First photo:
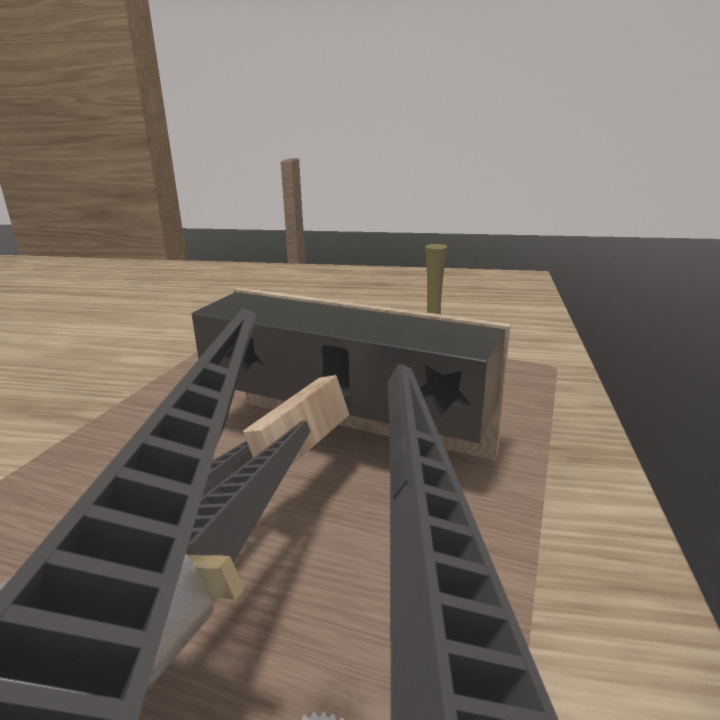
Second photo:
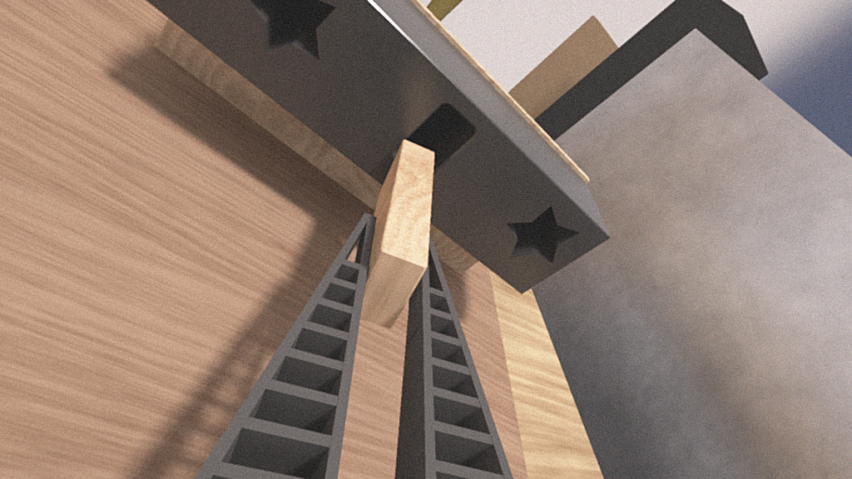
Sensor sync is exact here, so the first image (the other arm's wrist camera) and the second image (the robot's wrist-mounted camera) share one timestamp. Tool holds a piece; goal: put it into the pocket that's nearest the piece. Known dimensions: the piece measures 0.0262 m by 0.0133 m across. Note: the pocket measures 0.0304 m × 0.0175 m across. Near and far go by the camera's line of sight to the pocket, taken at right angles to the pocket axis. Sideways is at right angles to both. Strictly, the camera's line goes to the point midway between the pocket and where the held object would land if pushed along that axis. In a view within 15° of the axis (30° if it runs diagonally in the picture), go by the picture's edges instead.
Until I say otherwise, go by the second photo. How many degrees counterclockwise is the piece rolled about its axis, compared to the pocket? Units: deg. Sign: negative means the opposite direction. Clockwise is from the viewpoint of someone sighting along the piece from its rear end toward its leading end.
20

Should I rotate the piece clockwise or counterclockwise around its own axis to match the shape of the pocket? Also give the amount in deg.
clockwise, 20°

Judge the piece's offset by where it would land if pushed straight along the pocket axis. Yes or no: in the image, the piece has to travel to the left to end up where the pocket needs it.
No

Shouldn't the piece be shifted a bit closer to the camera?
Yes

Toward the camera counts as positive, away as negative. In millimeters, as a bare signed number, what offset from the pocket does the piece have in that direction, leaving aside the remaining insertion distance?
-12.4

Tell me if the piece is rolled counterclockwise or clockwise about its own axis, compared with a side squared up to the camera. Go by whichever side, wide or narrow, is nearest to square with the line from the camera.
clockwise

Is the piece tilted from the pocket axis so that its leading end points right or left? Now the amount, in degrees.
right, 1°

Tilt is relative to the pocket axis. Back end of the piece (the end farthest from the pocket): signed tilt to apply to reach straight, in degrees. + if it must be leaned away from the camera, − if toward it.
4°

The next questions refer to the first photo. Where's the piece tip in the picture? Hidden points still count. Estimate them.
(334, 396)

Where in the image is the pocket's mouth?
(335, 370)

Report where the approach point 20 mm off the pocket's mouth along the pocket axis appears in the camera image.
(319, 385)

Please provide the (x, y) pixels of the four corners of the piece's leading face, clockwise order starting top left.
(320, 378), (336, 376), (348, 414), (332, 416)

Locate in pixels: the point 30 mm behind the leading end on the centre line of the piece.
(307, 417)

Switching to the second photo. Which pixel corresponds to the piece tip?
(406, 173)

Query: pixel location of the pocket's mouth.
(434, 144)

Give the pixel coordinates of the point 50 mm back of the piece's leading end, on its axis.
(394, 245)

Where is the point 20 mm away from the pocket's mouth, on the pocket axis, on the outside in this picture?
(433, 170)

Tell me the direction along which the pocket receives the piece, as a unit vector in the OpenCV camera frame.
[0.02, -0.62, 0.78]

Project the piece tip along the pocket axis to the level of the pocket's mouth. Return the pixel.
(406, 170)

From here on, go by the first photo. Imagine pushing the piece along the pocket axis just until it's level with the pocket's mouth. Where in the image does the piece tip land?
(336, 394)
